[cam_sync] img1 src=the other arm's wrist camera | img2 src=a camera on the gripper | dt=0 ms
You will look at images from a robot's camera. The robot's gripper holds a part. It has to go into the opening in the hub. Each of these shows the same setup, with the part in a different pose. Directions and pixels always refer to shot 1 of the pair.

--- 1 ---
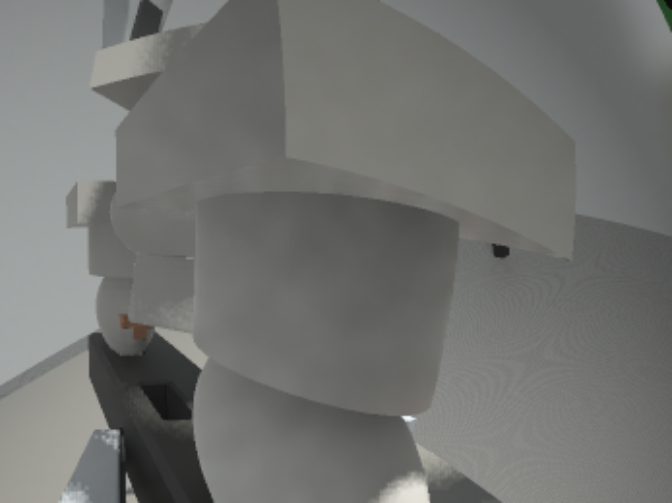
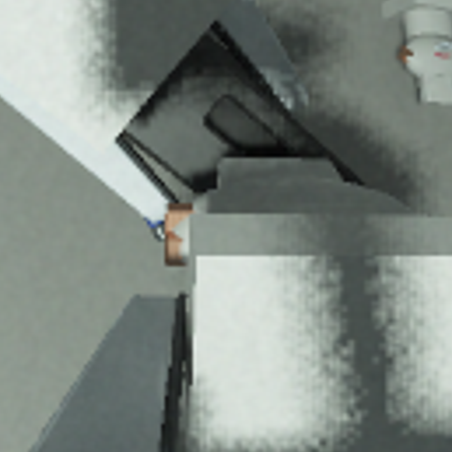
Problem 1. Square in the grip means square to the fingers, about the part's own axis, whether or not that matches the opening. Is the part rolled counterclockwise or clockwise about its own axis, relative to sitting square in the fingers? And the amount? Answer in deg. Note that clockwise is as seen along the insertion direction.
Clockwise, 1°
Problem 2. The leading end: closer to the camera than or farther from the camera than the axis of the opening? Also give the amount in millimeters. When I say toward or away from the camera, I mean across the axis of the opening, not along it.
Farther, 5.3 mm
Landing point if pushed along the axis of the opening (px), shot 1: (172, 391)

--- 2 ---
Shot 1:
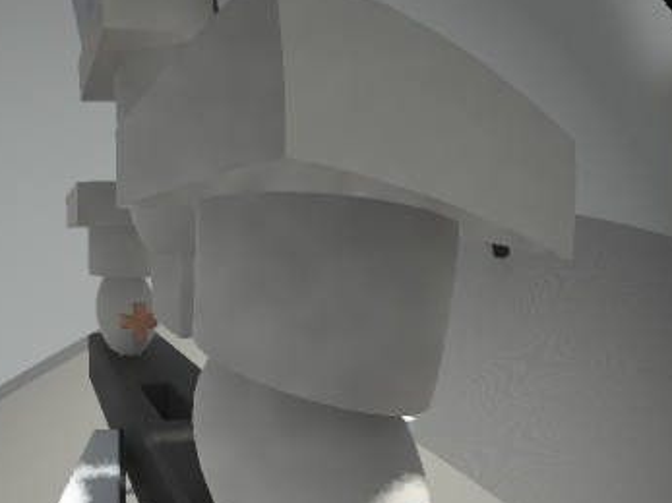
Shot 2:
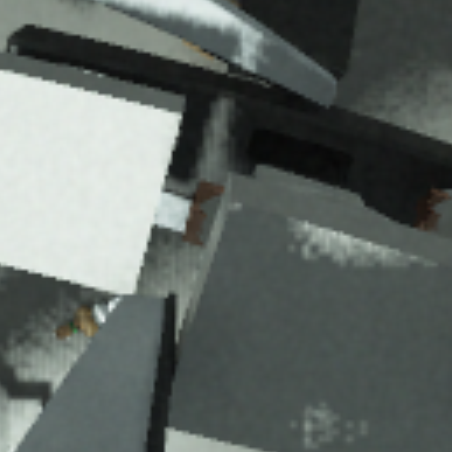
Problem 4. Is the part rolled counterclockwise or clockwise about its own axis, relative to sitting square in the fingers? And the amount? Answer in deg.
Clockwise, 15°
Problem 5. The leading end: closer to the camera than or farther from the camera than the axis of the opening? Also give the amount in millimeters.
Farther, 1.2 mm
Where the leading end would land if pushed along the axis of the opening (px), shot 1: (177, 396)

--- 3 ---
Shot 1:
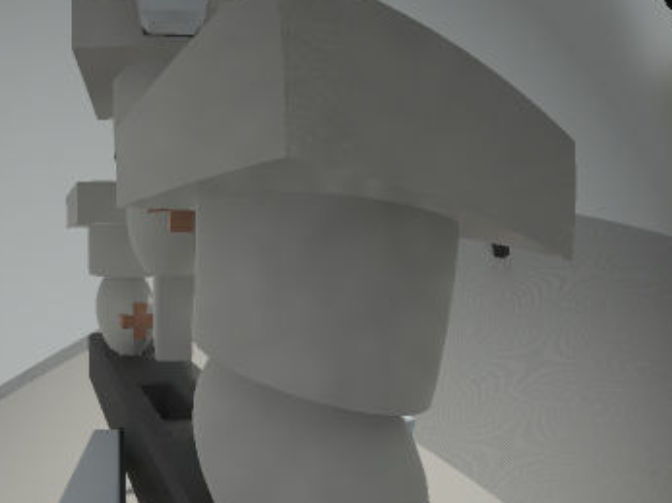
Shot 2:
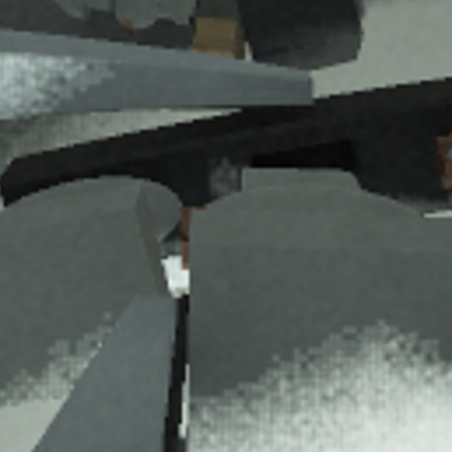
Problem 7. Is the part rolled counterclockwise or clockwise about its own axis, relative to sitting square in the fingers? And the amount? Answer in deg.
0°
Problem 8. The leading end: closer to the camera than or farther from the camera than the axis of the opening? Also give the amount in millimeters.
Closer, 3.8 mm
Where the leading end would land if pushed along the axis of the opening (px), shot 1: (168, 402)

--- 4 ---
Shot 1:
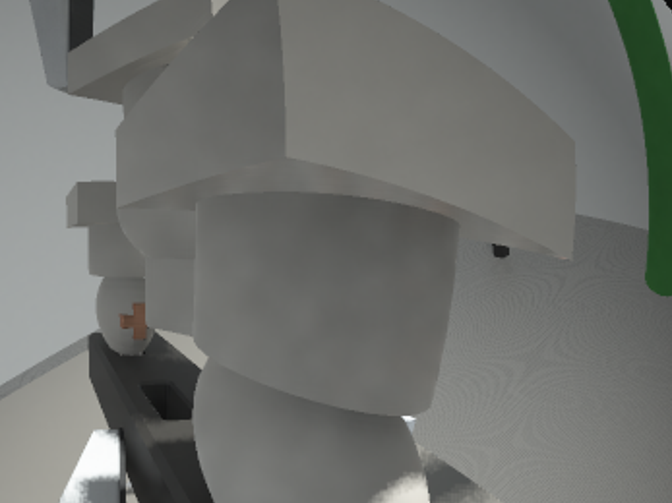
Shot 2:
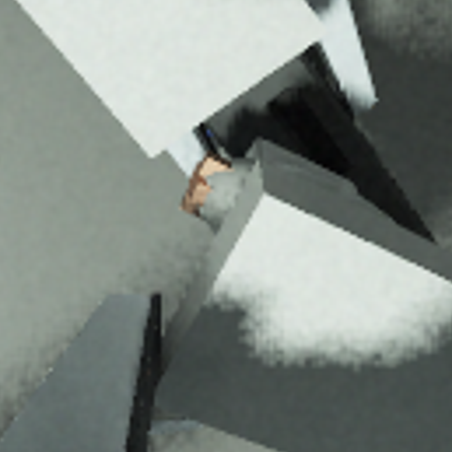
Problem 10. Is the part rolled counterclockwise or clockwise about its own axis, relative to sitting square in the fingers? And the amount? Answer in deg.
Clockwise, 24°
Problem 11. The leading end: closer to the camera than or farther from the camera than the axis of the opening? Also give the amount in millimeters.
Farther, 1.5 mm
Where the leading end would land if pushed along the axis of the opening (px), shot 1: (186, 397)
